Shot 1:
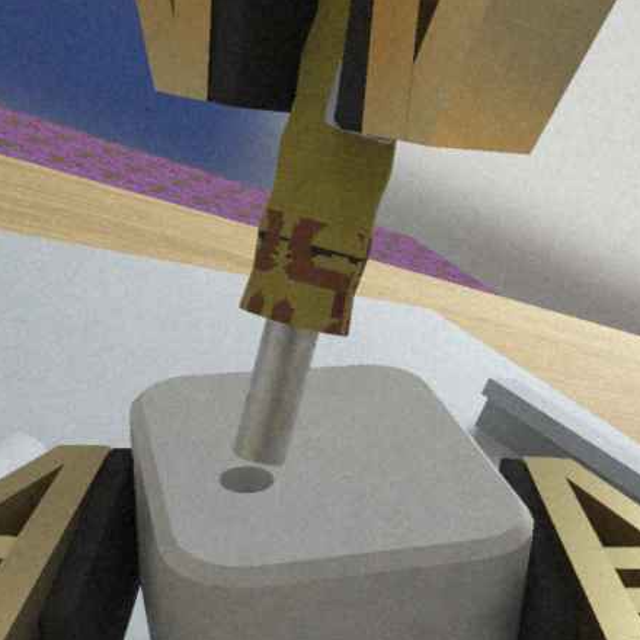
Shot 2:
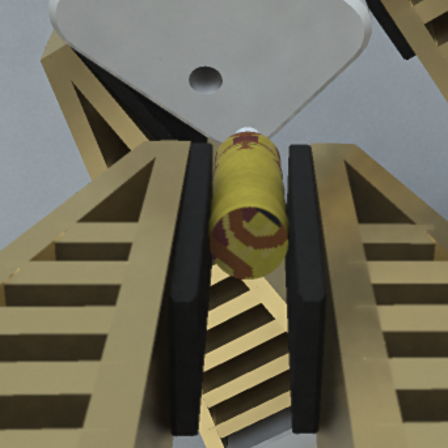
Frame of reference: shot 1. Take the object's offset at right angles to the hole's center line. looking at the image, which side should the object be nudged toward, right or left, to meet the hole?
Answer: left

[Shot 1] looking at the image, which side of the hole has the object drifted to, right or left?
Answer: right

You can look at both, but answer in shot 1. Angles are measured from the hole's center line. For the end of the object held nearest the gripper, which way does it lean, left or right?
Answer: right

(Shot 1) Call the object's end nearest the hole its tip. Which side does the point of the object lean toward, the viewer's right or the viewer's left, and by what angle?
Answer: The viewer's left, 13.4°

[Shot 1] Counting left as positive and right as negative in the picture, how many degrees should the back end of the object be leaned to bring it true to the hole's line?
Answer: 13.4°

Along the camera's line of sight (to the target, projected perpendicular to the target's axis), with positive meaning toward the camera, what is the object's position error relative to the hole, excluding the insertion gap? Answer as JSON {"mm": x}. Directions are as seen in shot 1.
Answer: {"mm": 7.4}

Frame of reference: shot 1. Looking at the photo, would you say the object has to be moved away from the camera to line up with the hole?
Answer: Yes

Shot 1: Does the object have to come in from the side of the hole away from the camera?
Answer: No

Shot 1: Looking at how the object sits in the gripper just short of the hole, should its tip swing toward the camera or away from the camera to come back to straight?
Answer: Its tip should swing 16.0° away from the camera.

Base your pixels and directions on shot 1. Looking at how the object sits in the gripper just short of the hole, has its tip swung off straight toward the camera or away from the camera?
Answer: Its tip has swung 16.0° toward the camera.
